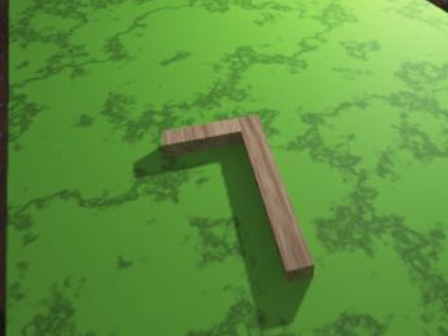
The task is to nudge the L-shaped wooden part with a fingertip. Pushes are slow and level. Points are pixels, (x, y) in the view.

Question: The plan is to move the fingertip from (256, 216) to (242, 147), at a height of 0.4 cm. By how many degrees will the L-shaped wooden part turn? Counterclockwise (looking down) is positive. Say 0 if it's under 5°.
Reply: 0
